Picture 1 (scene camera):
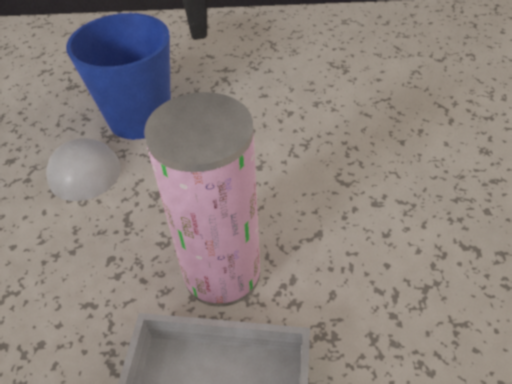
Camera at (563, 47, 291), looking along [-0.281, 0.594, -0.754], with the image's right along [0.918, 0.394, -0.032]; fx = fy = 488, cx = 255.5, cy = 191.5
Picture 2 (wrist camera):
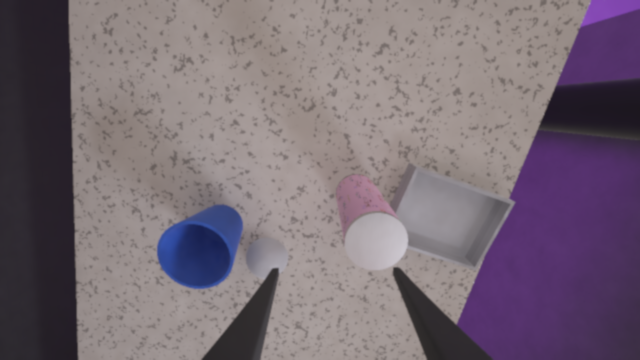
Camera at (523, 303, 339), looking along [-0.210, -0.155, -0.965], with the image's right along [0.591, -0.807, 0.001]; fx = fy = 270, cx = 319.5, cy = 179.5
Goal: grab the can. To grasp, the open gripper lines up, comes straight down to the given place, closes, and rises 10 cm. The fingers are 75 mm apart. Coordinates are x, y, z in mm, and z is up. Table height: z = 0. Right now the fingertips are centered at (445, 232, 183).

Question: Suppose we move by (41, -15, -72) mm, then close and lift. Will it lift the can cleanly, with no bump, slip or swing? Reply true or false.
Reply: false

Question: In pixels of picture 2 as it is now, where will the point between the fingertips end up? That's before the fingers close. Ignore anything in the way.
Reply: (372, 200)

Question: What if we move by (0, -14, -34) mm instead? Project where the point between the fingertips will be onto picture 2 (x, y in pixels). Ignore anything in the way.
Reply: (348, 255)

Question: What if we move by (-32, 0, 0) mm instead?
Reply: (308, 303)

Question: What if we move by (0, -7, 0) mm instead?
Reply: (344, 276)

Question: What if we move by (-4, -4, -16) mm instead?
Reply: (336, 264)
